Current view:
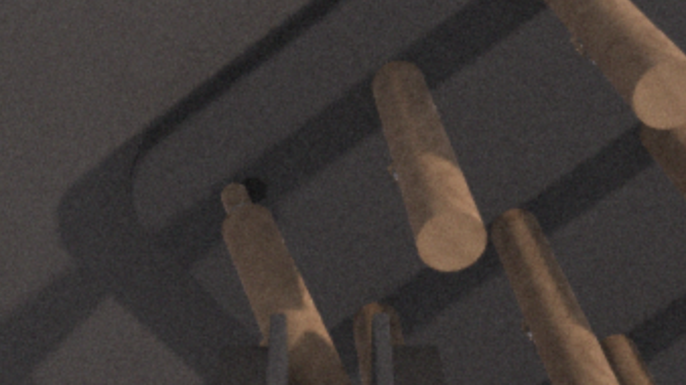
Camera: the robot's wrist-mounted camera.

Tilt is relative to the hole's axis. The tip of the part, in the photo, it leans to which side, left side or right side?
left
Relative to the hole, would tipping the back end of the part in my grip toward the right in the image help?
No
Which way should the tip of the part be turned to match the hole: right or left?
Right
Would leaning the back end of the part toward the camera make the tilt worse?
No
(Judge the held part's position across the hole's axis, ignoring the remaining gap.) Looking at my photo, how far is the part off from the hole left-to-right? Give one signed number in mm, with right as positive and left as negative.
-3 mm
